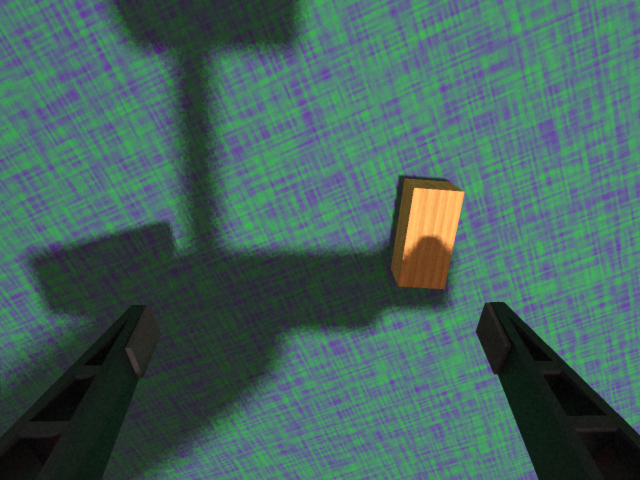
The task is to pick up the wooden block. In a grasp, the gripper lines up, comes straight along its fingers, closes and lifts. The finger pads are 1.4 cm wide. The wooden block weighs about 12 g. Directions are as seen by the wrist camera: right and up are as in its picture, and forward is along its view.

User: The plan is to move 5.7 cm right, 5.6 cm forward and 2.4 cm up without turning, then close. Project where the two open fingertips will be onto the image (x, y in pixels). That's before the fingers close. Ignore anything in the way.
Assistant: (326, 246) and (553, 244)

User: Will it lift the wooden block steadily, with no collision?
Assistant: Yes

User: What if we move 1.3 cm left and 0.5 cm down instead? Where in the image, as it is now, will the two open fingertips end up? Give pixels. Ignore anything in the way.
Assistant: (117, 334) and (440, 331)

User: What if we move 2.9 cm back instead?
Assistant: (111, 341) and (523, 337)
